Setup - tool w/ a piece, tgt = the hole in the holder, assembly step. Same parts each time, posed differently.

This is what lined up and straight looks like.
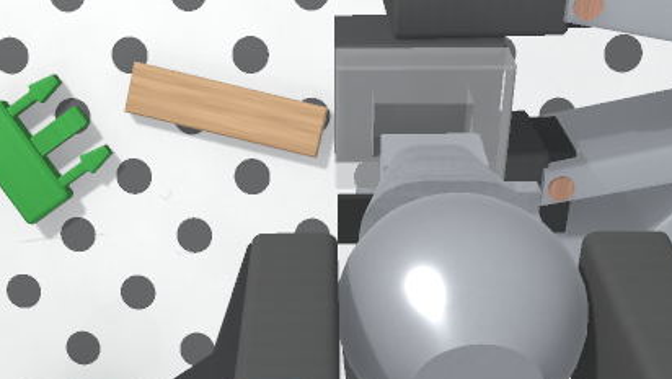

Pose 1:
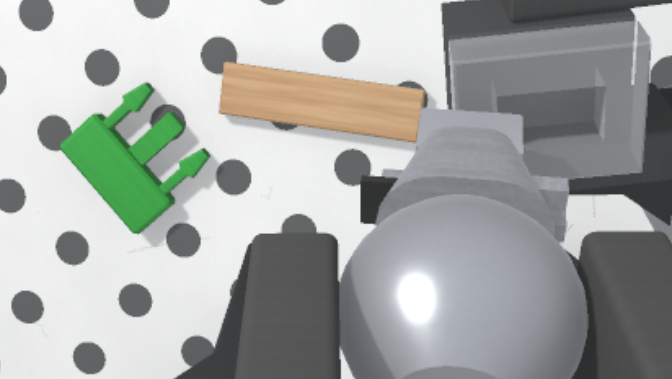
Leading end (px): (468, 133)
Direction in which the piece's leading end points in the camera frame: [0.15, -0.62, 0.77]
